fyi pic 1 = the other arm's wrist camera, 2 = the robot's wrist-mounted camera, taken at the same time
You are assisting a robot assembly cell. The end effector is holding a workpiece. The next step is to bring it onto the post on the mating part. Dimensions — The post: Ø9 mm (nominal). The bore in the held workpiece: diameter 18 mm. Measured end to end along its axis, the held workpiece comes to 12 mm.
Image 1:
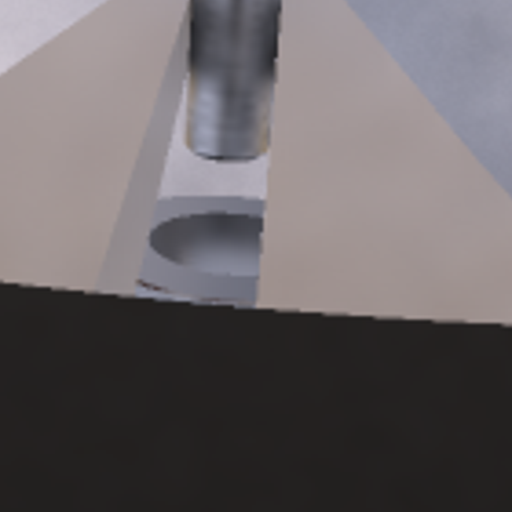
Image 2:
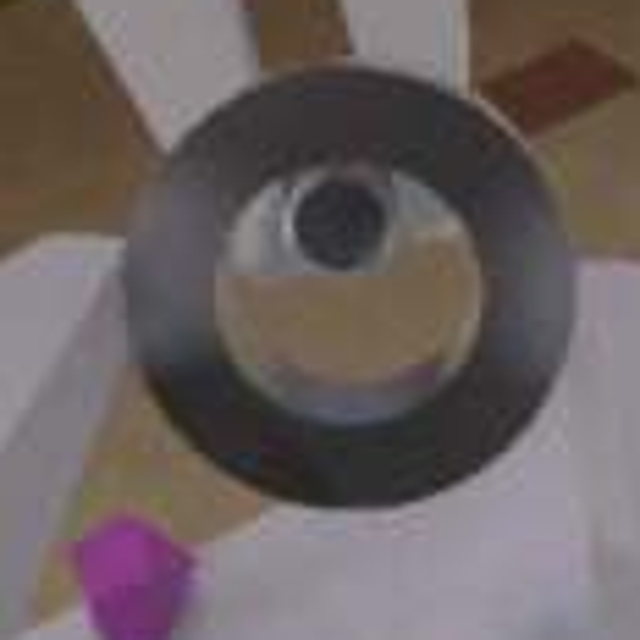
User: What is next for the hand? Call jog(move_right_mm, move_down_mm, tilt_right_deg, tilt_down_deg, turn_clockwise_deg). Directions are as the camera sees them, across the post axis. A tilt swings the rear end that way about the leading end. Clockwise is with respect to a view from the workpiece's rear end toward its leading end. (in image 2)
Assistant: jog(-1.7, -0.8, 0, 0, 0)
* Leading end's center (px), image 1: [232, 242]
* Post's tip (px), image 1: [225, 150]
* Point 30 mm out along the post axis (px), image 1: [206, 400]
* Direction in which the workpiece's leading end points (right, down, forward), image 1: [0.06, -0.98, -0.17]
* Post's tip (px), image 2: [340, 225]
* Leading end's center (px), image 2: [355, 262]
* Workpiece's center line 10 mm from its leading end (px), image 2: [349, 289]
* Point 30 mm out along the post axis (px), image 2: [316, 308]
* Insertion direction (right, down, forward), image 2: [0.08, -0.17, 0.98]
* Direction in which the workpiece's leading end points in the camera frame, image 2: [0.08, -0.17, 0.98]
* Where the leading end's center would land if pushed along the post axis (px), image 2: [361, 235]
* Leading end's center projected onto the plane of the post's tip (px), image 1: [239, 148]
